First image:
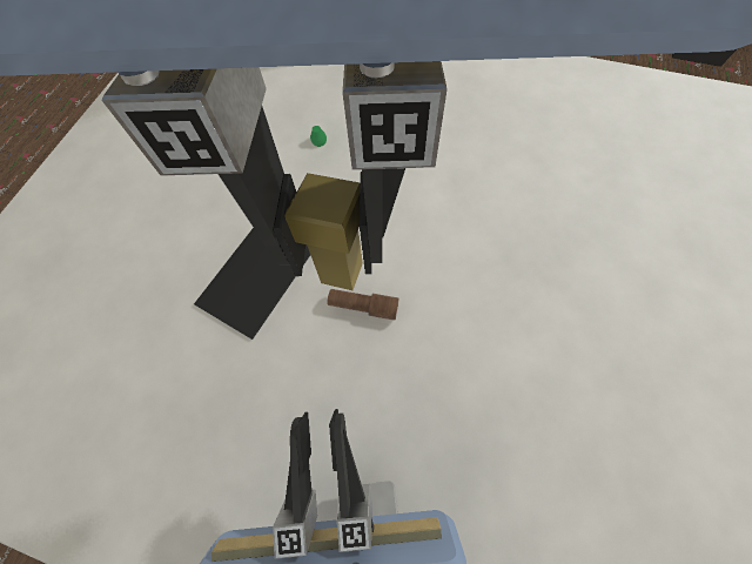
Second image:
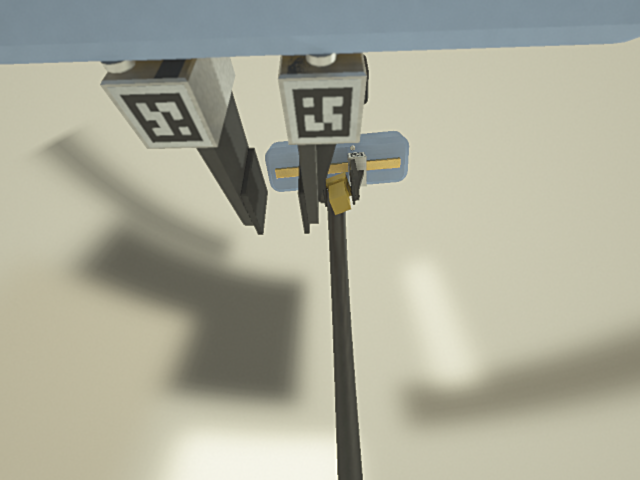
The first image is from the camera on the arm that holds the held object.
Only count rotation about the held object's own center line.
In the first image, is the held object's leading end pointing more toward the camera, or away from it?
Away
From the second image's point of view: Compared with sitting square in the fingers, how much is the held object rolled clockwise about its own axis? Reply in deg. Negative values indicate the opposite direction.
-16
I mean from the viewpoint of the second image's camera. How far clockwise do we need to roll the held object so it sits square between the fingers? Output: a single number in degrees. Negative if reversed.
16
